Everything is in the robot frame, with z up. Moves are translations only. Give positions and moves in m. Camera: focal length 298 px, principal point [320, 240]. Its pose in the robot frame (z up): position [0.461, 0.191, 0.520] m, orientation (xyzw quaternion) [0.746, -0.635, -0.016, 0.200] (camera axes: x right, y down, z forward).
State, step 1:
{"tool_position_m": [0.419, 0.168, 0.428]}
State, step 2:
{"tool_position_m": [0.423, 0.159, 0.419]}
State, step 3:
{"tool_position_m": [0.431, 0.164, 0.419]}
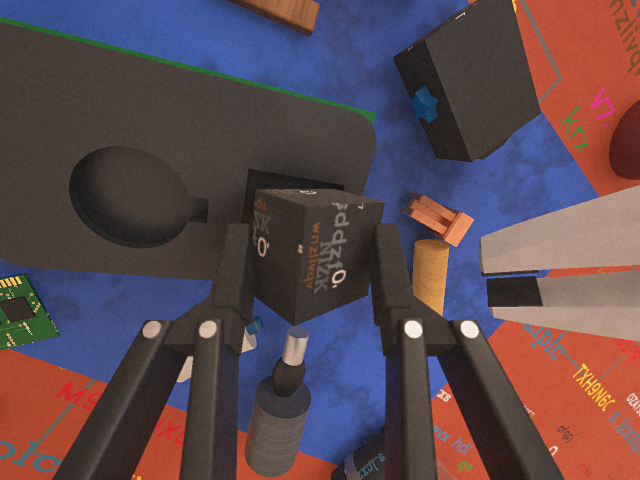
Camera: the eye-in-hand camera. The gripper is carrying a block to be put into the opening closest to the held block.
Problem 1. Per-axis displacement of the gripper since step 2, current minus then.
[0.008, 0.005, 0.000]
